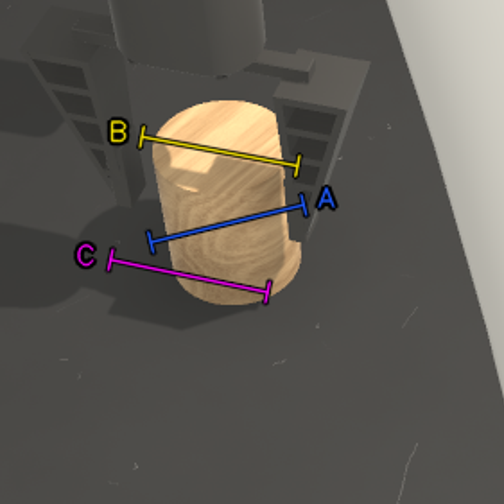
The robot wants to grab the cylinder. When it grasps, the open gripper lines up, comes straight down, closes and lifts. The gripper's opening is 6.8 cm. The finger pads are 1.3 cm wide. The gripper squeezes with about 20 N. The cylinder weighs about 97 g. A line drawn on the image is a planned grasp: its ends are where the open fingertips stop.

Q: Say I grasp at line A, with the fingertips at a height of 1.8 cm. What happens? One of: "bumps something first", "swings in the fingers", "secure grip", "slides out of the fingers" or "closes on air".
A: secure grip
